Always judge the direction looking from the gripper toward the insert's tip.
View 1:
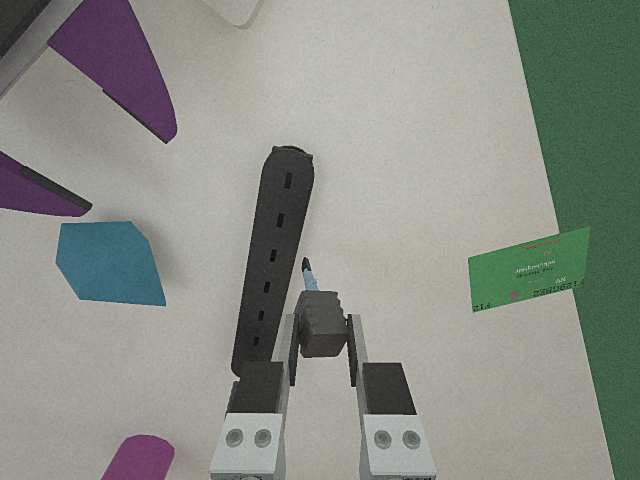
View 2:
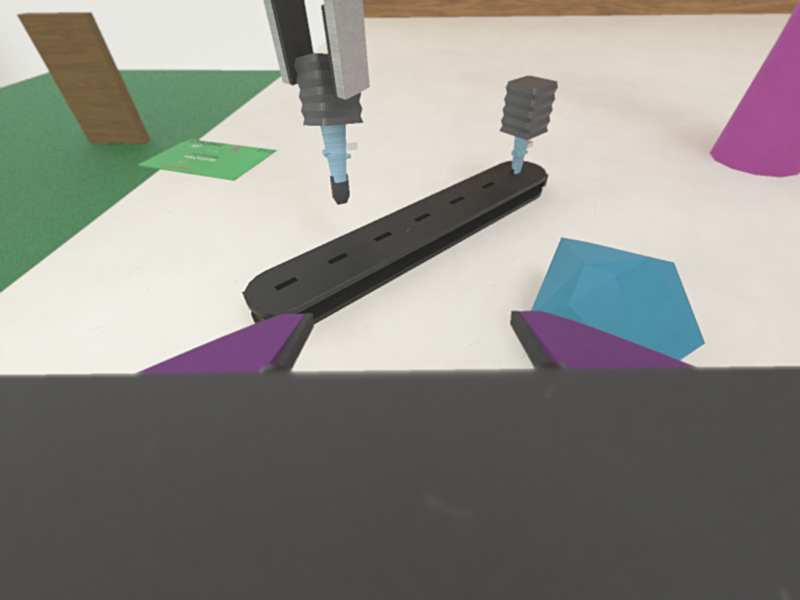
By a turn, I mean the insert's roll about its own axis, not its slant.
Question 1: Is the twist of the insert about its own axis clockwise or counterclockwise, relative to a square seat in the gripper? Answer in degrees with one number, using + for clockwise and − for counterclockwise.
17
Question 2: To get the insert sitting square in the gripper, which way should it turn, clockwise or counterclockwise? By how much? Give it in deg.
Counterclockwise, 17°
